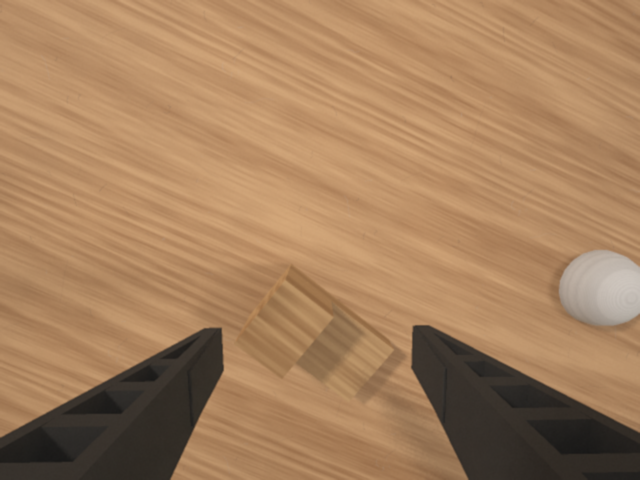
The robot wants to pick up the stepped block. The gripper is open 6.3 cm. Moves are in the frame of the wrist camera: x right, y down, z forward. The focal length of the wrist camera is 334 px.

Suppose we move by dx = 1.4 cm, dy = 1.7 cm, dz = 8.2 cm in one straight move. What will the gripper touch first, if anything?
The stepped block

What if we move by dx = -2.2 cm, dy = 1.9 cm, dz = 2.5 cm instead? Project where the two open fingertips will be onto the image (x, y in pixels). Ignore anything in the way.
(186, 374) and (340, 372)

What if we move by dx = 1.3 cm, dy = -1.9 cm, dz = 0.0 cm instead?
(261, 292) and (449, 290)

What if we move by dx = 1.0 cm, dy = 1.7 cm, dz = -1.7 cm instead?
(239, 429) and (461, 425)
